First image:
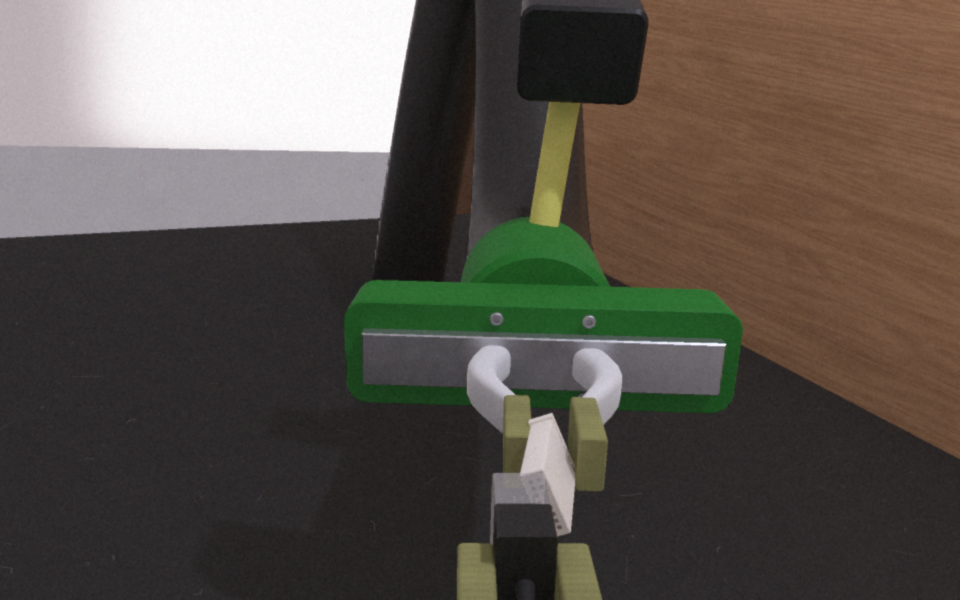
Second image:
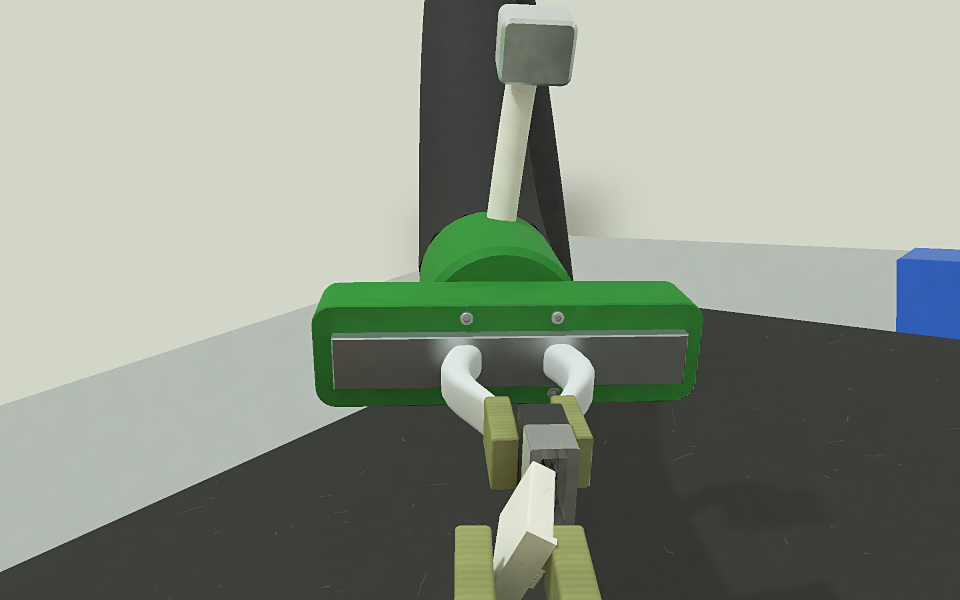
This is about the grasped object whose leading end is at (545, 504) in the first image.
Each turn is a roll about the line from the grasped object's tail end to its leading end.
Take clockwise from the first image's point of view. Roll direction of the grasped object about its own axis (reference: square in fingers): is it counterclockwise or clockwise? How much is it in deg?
counterclockwise, 24.5°

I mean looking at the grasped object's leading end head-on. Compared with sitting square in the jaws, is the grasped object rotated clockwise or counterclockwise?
counterclockwise
